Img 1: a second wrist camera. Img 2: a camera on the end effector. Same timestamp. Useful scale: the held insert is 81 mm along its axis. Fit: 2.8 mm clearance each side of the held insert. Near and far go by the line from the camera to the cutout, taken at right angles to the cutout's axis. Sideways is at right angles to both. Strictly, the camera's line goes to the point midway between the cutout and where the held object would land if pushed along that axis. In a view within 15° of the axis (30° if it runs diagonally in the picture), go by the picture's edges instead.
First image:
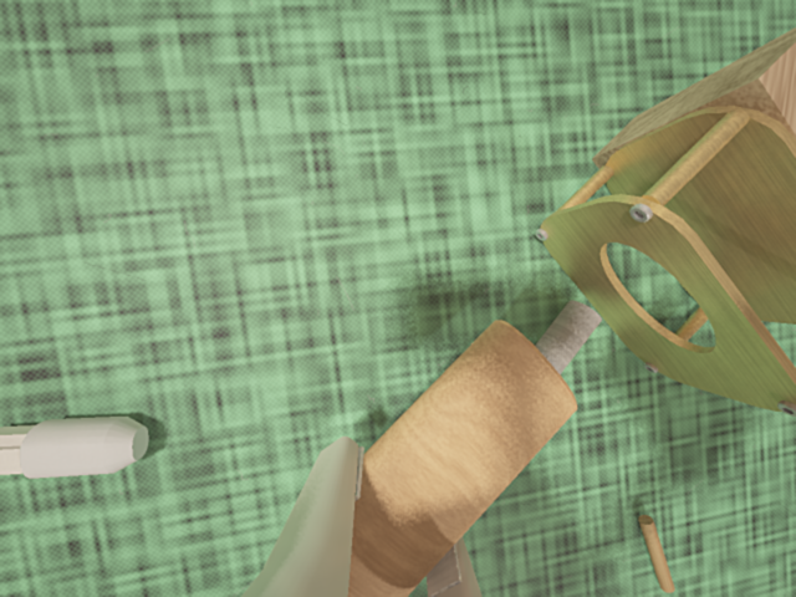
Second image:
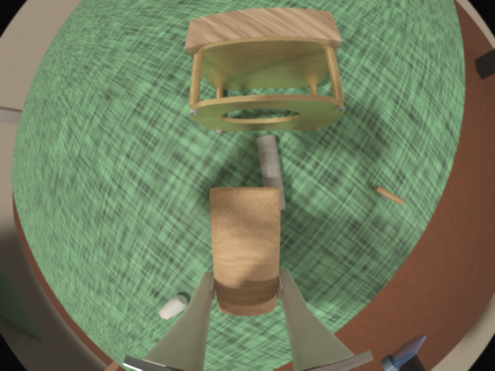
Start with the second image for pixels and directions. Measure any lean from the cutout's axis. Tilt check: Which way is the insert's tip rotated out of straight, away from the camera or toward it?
The tip is rotated 2.7° away from the camera.

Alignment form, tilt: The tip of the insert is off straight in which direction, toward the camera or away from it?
The tip is off straight by 2.7° away from the camera.

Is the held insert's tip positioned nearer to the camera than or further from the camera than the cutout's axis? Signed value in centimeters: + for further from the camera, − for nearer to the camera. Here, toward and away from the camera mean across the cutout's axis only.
0.5

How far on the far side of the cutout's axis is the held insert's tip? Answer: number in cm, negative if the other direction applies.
0.5

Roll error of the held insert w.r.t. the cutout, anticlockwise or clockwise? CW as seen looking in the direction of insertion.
Clockwise
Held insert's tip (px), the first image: [538, 363]
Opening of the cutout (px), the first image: [654, 299]
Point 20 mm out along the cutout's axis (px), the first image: [608, 346]
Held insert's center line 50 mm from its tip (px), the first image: [419, 489]
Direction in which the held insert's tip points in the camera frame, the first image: [0.71, -0.69, 0.11]
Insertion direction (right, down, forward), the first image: [0.72, -0.69, 0.07]
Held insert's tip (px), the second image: [245, 187]
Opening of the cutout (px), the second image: [259, 116]
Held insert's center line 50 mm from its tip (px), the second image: [246, 270]
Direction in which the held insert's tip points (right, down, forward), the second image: [-0.01, -1.00, -0.02]
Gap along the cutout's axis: 3.8 cm
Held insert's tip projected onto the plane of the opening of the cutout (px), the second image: [244, 119]
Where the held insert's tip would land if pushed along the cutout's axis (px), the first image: [625, 276]

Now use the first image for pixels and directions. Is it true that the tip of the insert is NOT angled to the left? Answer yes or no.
no

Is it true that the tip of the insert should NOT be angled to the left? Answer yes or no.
yes
